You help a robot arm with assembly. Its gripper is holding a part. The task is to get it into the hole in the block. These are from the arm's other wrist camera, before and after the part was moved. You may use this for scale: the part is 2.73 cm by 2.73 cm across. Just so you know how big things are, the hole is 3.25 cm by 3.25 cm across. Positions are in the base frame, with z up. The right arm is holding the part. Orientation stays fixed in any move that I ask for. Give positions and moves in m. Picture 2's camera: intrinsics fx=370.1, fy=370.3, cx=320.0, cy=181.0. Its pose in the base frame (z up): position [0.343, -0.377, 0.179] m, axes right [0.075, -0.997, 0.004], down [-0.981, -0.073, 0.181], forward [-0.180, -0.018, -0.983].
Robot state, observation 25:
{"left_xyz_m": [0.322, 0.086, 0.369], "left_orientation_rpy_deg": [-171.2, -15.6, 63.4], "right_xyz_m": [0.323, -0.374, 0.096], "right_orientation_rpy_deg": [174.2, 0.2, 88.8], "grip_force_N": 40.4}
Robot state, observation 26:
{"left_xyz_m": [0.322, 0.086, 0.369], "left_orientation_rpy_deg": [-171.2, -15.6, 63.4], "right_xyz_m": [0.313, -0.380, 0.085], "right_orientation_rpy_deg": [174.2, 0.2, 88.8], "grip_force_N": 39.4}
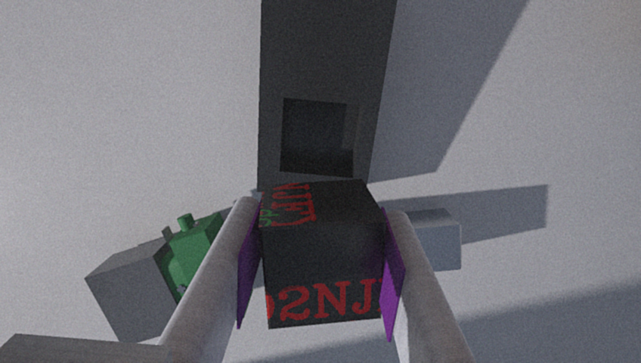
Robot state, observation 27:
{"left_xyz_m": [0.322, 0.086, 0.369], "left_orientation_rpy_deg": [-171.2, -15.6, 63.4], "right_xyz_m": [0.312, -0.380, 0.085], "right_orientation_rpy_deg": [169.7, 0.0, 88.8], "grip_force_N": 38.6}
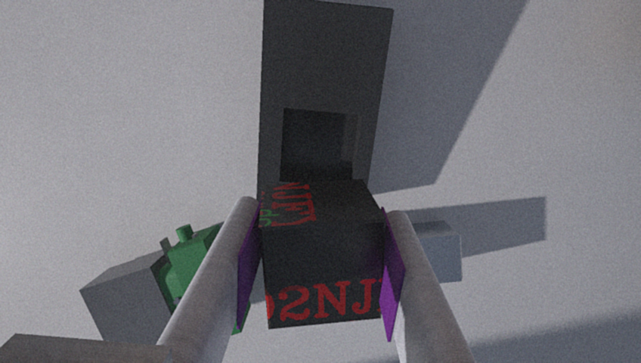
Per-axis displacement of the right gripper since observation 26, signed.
[-0.001, 0.000, 0.000]
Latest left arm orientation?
[-171.2, -15.6, 63.4]
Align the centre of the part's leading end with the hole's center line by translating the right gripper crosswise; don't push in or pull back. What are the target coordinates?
[0.318, -0.380, 0.086]
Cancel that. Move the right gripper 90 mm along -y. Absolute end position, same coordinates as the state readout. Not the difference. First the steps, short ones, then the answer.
Now at [0.312, -0.380, 0.085]
Move by [0.000, -0.090, 0.000]
x: 0.312 + 0.000 = 0.312
y: -0.380 - 0.090 = -0.470
z: 0.085 + 0.000 = 0.085
Answer: [0.312, -0.470, 0.085]
